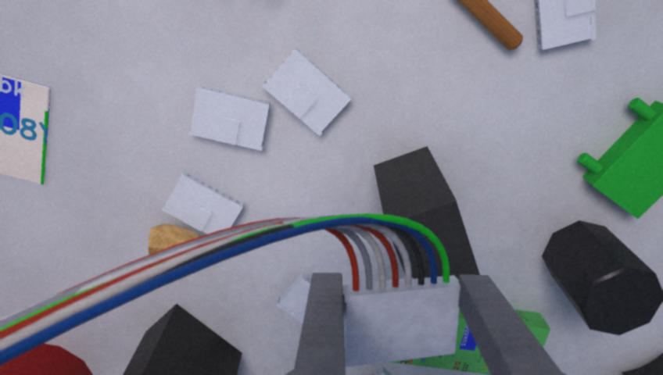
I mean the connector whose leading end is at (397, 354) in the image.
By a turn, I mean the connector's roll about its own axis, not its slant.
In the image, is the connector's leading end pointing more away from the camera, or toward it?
Away
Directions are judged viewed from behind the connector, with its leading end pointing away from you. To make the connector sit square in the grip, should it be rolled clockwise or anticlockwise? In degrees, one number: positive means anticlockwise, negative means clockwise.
-12
